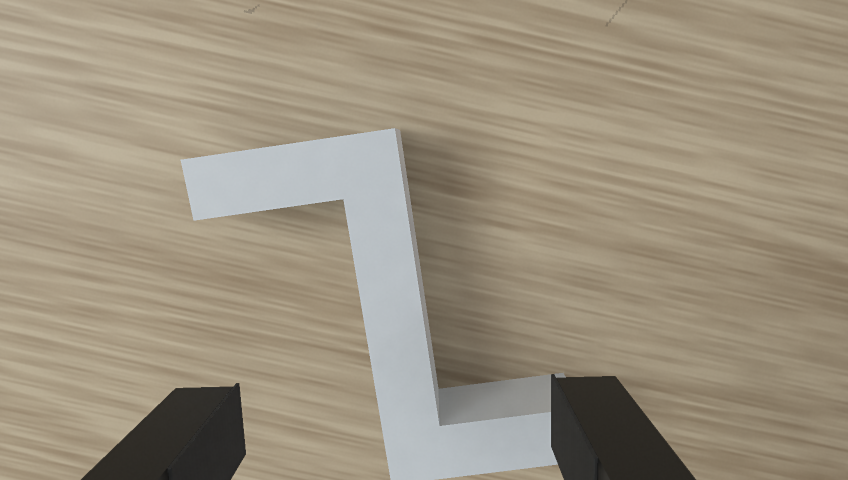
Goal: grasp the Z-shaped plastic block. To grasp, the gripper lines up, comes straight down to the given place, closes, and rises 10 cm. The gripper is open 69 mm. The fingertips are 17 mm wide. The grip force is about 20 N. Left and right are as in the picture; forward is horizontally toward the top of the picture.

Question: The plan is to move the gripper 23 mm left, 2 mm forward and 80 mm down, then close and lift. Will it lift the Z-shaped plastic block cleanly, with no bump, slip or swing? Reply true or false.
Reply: true

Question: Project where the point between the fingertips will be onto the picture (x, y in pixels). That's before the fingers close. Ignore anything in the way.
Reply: (347, 303)

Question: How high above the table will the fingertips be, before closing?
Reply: 9 mm
